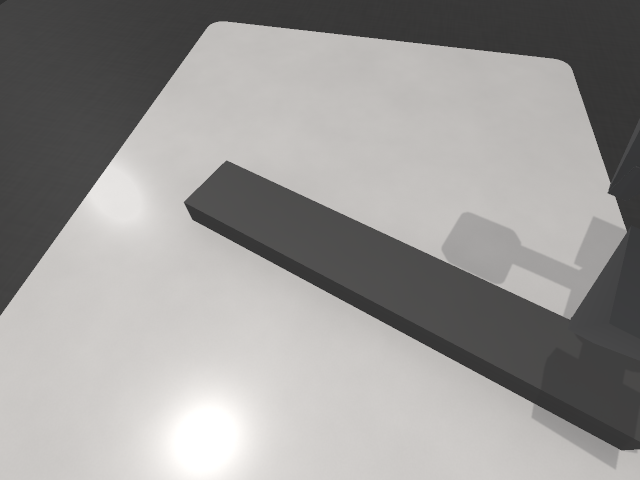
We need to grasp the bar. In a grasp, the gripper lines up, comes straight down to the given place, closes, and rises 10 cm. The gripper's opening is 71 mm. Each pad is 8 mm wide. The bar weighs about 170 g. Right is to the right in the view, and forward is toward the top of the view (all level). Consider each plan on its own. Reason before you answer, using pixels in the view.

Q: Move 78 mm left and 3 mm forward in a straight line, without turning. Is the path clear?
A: Path of the gripper's tip: (601, 253) to (409, 246)
Height above the table: 65 mm to 65 mm
Nothing is in the way.
Answer: Yes.

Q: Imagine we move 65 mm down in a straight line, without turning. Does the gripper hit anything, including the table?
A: Path of the gripper's tip: (601, 253) to (522, 312)
Height above the table: 65 mm to -1 mm
After 47 mm, a finger hits the bar at (510, 355).
Answer: Yes

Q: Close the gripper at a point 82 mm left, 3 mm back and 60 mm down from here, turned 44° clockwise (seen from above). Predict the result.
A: Open fingertips: (314, 325) and (440, 300)
Their height above the table: 5 mm
Way in: a finger hits the bar at (452, 297).
Answer: A finger hits the bar on the way in.

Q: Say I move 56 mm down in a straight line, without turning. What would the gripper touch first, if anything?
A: Path of the gripper's tip: (601, 253) to (530, 306)
Height above the table: 65 mm to 9 mm
After 47 mm, a finger hits the bar at (510, 355).
Answer: The bar

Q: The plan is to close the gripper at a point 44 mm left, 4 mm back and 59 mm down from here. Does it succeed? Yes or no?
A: Open fingertips: (421, 371) and (473, 266)
Their height above the table: 5 mm
Way in: clear.
The fingers overlap it by 13 mm from their tips.
Width at the pads: 41 mm
Once gripped, the pads press on it head-on.
Weight: about 170 g
Center of mass: (387, 278), 37 mm horizontally from the middle of where it's gripped
The pads can hold that.
Answer: Yes

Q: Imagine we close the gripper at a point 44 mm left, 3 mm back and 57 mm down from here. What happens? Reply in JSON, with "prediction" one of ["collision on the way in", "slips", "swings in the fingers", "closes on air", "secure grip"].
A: Open fingertips: (421, 369) and (473, 264)
Their height above the table: 8 mm
Way in: clear.
The fingers overlap it by 10 mm from their tips.
Width at the pads: 41 mm
Once gripped, the pads press on it head-on.
Weight: about 170 g
Center of mass: (387, 278), 36 mm horizontally from the middle of where it's gripped
The pads can hold that.
Answer: {"prediction": "secure grip"}
